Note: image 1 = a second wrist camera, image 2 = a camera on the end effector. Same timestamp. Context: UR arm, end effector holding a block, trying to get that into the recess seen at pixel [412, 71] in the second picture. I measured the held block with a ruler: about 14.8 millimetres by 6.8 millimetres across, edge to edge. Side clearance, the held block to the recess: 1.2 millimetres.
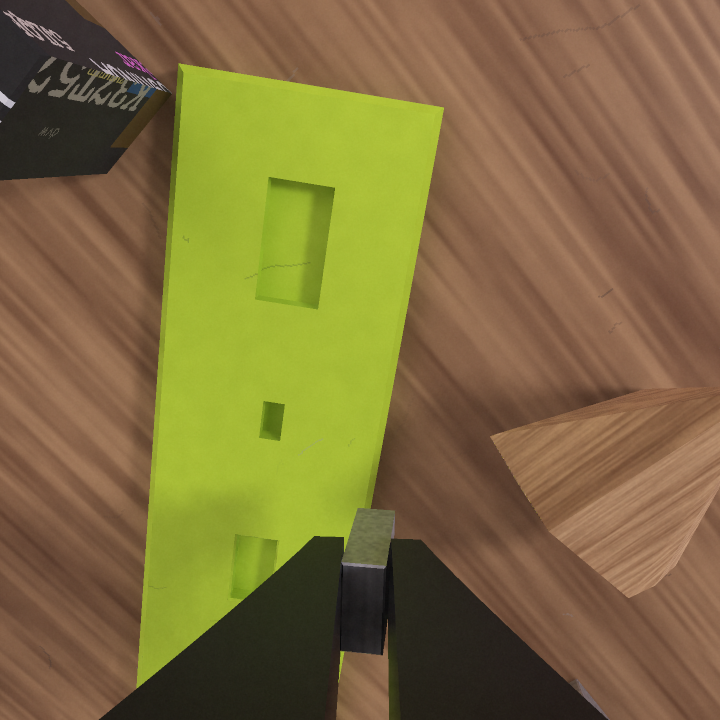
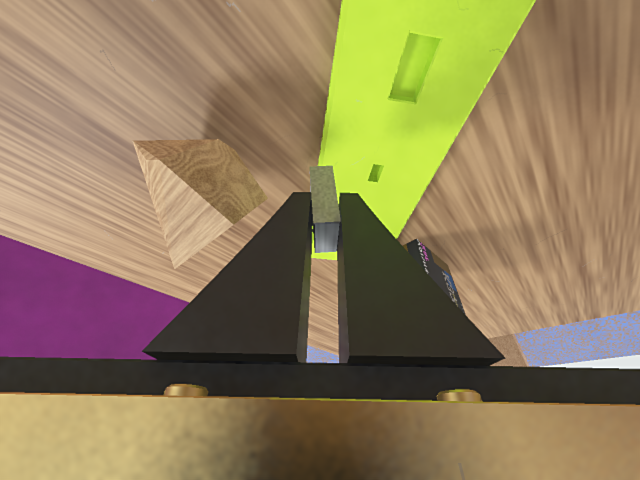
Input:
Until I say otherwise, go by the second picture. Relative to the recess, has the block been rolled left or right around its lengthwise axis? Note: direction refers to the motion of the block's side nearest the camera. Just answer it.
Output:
Left

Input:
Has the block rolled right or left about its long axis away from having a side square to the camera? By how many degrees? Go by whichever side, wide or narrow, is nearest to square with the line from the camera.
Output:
Right, 4°

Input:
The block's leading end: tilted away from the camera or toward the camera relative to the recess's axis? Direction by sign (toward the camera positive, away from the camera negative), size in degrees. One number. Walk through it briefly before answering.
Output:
Leading end at (320, 183)
20 mm back along its center line: (326, 236)
If it were straight, that would be at (319, 231)
The difference has a component of 7.4 px away from the camera
At about 2.6 px/mm, that's 7.4 / 2.6 = 2.8 mm
Its tail end leans asin(2.8 / 20) = 8° that way, so its leading end points toward the camera
So: 8

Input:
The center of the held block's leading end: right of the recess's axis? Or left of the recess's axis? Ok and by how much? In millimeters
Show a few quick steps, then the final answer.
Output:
Leading end at (320, 183), recess at (412, 71)
Gap along the axis ≈ 24.8 mm
Pushed straight in, it lands at (322, 142)
Its miss has a component of 101.9 px left
Scale that way ≈ 3.03 px/mm
Offset = 101.9 / 3.03 = 33.6 mm
So: Left, 33.6 mm

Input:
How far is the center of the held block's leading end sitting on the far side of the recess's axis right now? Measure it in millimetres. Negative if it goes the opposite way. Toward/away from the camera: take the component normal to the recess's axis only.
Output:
14.0

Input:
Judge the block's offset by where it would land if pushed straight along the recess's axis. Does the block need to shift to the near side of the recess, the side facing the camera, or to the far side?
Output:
near

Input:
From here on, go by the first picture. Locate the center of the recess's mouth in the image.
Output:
(252, 570)

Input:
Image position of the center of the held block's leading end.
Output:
(375, 546)

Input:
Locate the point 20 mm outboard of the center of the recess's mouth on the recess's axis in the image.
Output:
(234, 631)

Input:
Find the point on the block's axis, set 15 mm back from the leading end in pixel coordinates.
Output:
(366, 589)

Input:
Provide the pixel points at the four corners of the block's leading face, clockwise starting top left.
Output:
(357, 507), (395, 509), (392, 585), (355, 582)

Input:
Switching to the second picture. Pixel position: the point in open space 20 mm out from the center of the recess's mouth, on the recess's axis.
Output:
(429, 97)

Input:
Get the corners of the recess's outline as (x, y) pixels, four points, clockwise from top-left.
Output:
(410, 33), (441, 39), (415, 102), (388, 98)

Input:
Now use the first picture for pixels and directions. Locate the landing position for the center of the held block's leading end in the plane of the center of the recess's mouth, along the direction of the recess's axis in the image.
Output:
(375, 481)
